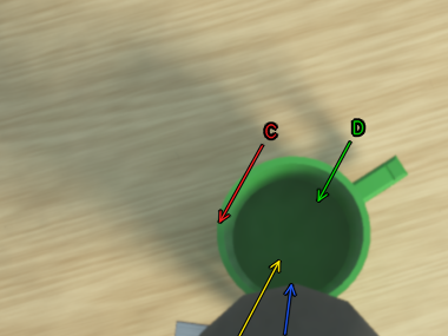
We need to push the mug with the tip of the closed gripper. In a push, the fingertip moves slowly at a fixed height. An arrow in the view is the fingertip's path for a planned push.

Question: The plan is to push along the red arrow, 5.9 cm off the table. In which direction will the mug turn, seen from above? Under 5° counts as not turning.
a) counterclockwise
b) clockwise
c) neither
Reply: a
